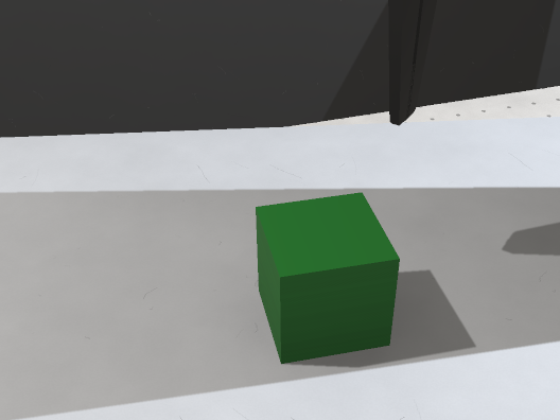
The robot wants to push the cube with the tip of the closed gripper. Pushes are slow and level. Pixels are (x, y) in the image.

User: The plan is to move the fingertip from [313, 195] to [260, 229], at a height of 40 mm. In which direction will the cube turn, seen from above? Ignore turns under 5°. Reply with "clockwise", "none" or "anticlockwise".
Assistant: anticlockwise
